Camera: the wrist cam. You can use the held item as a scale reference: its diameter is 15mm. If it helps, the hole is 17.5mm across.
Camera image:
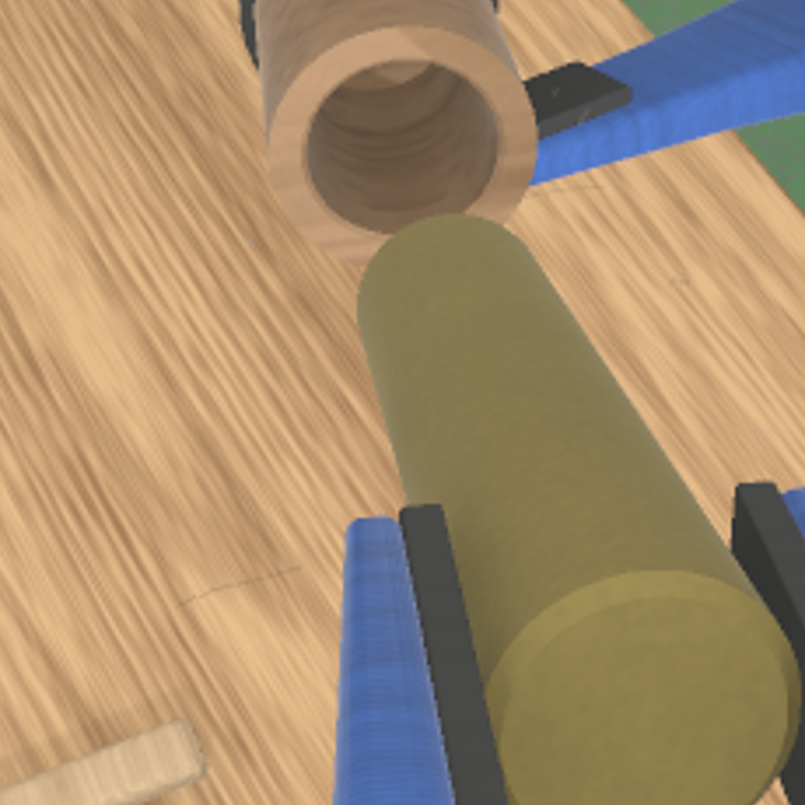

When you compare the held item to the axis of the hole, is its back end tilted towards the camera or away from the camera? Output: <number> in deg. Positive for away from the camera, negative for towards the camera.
-15
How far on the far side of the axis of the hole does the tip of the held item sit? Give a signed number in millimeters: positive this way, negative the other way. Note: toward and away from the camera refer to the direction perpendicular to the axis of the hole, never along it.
0.7
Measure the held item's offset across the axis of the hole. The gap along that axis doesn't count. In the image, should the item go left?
Yes
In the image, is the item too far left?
No
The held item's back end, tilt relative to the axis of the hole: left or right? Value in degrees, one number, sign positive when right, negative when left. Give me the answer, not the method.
3
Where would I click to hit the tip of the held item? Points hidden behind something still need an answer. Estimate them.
(450, 304)
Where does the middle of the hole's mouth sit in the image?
(403, 151)
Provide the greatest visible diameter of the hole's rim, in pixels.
194 px
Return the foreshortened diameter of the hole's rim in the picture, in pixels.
172 px
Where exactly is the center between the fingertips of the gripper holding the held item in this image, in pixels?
(585, 572)
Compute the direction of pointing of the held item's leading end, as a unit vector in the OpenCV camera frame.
[-0.02, -0.18, 0.98]
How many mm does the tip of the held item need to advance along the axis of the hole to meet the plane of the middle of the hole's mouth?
26.4 mm
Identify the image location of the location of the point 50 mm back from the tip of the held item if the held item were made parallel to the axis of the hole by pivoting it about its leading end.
(552, 738)
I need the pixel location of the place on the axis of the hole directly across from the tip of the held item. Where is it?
(438, 299)
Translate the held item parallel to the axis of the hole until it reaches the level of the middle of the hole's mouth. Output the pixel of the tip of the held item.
(414, 155)
